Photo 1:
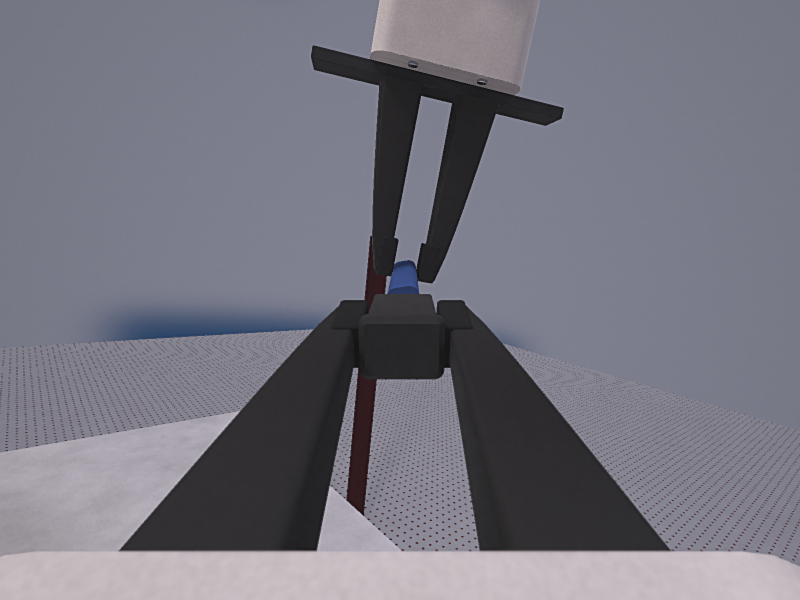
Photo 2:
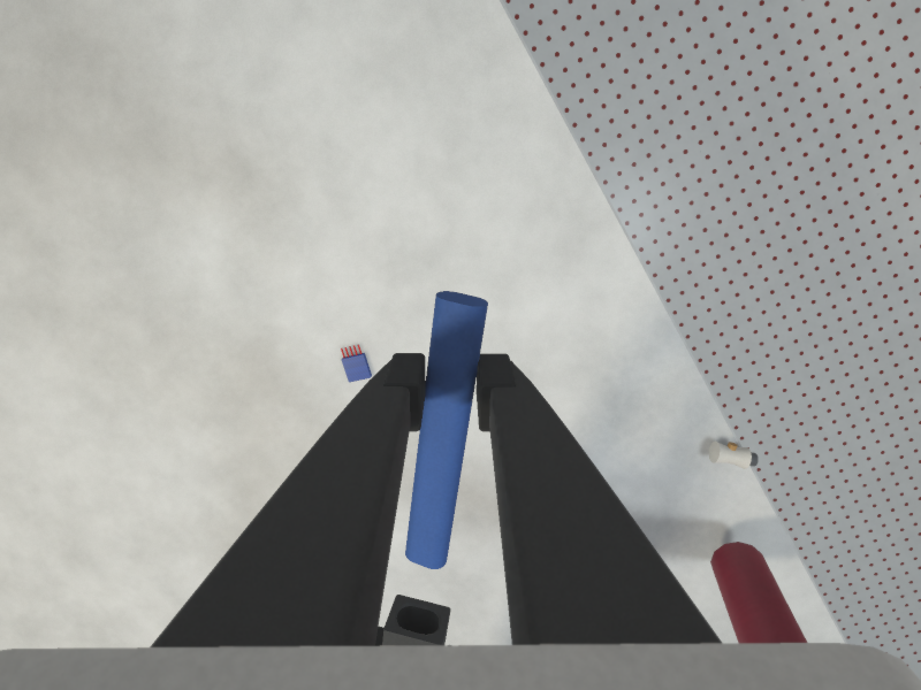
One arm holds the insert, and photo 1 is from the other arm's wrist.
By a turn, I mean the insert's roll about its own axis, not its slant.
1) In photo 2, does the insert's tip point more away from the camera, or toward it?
Away

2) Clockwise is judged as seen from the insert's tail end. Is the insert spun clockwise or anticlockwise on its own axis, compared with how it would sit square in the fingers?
Clockwise

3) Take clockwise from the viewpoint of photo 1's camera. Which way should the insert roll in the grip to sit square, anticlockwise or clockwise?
Clockwise

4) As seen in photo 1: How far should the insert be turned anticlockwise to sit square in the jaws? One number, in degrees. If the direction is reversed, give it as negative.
-19
